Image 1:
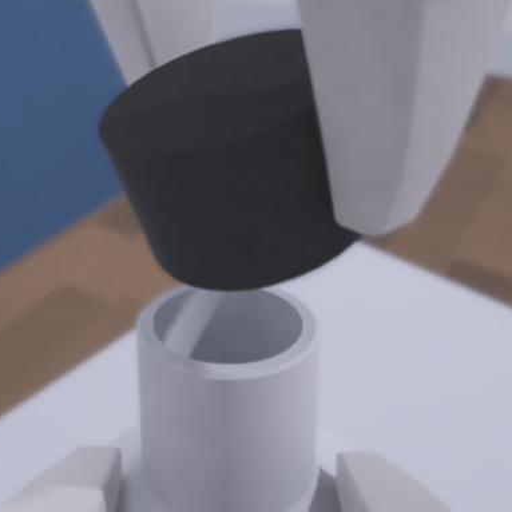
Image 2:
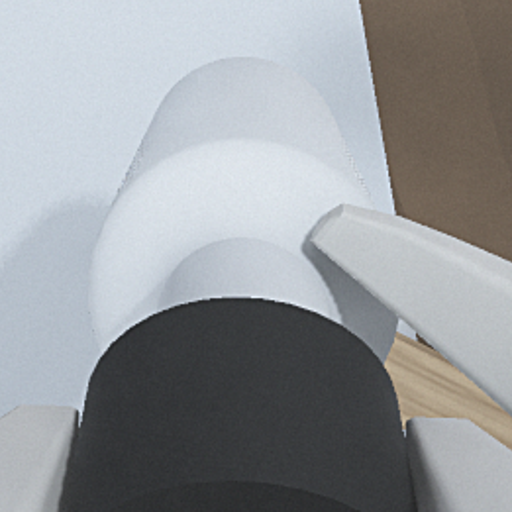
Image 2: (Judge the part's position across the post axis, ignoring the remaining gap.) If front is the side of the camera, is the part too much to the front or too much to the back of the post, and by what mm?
Too much to the front, 5.1 mm.
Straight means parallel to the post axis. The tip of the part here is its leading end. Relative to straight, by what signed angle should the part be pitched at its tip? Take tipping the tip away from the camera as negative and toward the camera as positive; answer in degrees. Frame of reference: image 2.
-21.8°
